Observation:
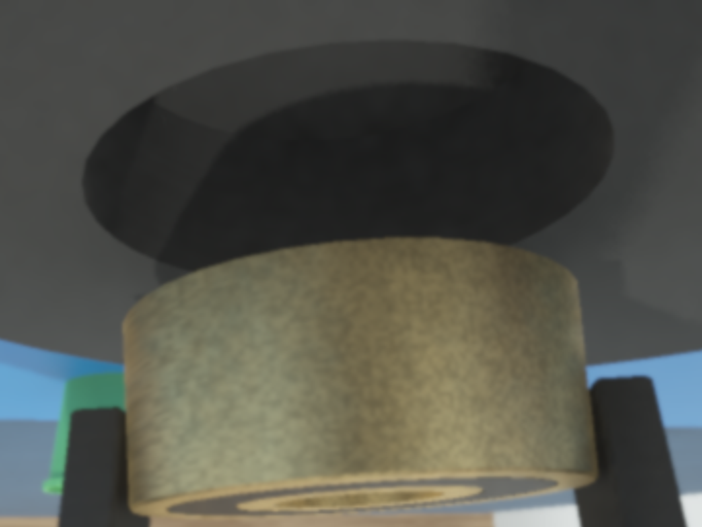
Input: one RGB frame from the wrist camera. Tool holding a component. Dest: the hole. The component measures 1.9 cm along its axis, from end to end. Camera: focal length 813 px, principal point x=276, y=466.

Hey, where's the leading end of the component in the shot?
x=345, y=326
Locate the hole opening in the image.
x=341, y=199
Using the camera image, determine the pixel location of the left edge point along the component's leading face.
x=131, y=345
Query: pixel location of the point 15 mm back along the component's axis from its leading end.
x=355, y=466
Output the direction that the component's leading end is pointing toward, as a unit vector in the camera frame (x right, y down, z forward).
[-0.06, -0.99, 0.12]
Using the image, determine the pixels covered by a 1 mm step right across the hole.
10.7
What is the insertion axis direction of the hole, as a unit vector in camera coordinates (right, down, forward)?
[-0.04, -0.99, 0.11]
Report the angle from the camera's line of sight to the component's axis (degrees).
73.7°
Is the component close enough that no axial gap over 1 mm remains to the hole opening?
no
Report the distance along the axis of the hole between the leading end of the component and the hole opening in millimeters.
9 mm
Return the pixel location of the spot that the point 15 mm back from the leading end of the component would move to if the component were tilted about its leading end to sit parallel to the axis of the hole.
x=352, y=466
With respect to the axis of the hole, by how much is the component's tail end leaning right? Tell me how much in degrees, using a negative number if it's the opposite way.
1.2
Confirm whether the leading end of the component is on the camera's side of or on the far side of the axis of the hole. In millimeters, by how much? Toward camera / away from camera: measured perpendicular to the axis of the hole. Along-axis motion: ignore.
far side, 11 mm
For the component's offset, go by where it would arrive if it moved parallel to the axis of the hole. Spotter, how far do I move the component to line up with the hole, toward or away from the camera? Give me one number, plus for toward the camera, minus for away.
+11 mm
